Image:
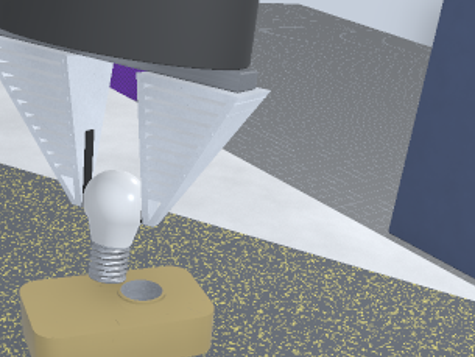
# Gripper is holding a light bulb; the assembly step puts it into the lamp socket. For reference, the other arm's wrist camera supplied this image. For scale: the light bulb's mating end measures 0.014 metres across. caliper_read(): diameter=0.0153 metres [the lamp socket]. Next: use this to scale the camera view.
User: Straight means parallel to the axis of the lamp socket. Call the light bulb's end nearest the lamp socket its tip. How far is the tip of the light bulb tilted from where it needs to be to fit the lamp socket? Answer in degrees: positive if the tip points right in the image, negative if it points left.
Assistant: -6°
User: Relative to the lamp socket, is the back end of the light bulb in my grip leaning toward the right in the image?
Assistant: Yes
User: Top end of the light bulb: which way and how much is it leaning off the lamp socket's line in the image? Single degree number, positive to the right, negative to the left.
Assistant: 6°
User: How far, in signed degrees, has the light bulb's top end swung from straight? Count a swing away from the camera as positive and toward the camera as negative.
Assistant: +10°
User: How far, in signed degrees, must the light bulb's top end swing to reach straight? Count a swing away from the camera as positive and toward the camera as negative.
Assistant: -10°
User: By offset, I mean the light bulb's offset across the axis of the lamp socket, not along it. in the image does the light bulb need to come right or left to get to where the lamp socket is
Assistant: right
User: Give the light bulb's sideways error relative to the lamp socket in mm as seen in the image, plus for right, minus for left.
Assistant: -12.6 mm
